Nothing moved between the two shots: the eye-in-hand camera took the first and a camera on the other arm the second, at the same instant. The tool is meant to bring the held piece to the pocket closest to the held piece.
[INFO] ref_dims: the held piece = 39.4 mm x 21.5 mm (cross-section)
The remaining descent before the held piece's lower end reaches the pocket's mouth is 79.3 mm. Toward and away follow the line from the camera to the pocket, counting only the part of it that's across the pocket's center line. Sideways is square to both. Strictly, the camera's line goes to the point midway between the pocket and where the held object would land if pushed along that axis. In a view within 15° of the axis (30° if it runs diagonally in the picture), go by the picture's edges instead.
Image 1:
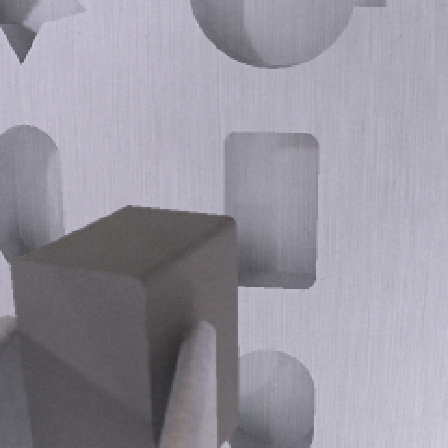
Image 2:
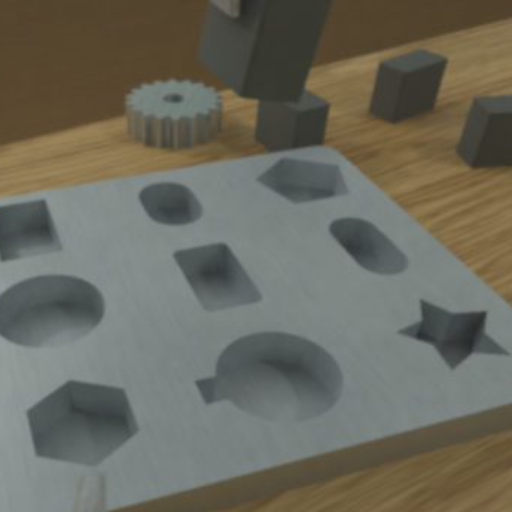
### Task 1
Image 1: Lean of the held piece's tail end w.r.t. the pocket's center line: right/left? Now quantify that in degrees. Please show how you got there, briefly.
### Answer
Leading end at (180, 320)
30 mm back along its center line: (90, 395)
If it were straight, that would be at (131, 399)
The difference has a component of 38.0 px left
At about 7.11 px/mm, that's 38.0 / 7.11 = 5.3 mm
Its tail end leans asin(5.3 / 30) = 10° that way, so its leading end points right
Answer: 10° left
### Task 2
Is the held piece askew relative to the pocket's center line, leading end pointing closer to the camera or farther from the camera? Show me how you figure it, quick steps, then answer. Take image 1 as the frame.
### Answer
Leading end at (180, 320)
30 mm back along its center line: (90, 395)
If it were straight, that would be at (131, 399)
The difference has a component of 20.1 px farther from the camera
At about 5.86 px/mm, that's 20.1 / 5.86 = 3.4 mm
Its tail end leans asin(3.4 / 30) = 7° that way, so its leading end points closer to the camera
Answer: closer
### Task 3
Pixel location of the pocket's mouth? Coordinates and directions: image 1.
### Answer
(270, 212)
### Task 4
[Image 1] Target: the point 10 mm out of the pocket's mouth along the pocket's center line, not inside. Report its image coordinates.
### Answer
(265, 221)
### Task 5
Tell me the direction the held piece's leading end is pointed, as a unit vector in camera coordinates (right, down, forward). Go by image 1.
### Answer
[0.35, -0.21, 0.91]
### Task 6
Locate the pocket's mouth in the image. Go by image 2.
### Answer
(216, 275)
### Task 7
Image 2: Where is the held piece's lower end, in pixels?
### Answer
(245, 78)
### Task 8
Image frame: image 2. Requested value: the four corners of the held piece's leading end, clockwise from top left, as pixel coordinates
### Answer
(195, 56), (250, 62), (301, 103), (240, 98)
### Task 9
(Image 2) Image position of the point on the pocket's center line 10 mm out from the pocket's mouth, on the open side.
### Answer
(217, 255)
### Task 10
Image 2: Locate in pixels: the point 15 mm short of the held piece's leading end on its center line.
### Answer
(259, 30)
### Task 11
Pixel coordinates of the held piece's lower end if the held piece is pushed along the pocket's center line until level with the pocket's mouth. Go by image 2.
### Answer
(228, 272)
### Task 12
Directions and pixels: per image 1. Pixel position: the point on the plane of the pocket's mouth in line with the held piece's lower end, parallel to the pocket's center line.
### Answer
(250, 210)
